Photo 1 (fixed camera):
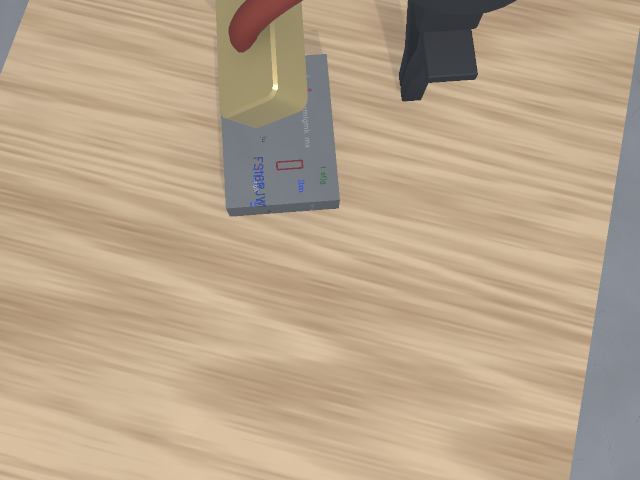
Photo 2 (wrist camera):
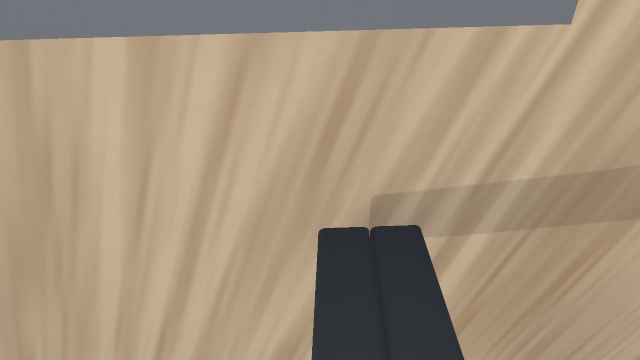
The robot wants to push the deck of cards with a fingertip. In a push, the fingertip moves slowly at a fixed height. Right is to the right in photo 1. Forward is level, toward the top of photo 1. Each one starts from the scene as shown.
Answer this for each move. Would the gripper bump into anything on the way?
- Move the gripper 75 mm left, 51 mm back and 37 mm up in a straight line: No
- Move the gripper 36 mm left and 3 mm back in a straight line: No
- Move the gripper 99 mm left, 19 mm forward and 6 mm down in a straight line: Yes
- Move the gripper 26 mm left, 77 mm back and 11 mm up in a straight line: No
